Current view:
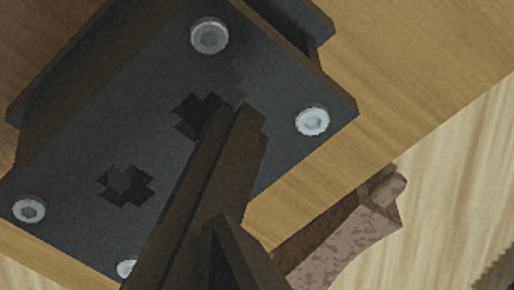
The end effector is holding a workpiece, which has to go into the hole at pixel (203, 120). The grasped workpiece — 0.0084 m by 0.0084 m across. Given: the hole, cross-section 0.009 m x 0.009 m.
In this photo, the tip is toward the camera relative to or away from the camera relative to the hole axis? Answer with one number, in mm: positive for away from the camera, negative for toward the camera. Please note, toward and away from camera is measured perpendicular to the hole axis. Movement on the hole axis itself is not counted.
-5.6
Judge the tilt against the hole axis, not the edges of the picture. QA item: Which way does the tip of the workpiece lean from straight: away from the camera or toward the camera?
The tip leans 16° away from the camera.
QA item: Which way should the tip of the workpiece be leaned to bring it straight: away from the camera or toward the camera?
The tip should be leaned 16° toward the camera.
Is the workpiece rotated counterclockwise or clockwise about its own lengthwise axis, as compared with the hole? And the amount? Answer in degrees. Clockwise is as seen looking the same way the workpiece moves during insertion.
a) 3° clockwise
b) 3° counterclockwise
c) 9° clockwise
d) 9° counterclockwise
d
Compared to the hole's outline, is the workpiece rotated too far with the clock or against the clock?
against
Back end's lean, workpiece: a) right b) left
b
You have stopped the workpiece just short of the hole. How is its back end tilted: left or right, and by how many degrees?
Left, 12°
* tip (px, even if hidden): (238, 129)
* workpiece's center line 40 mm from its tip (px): (178, 274)
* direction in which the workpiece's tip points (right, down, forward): [0.17, -0.49, 0.85]
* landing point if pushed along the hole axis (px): (234, 87)
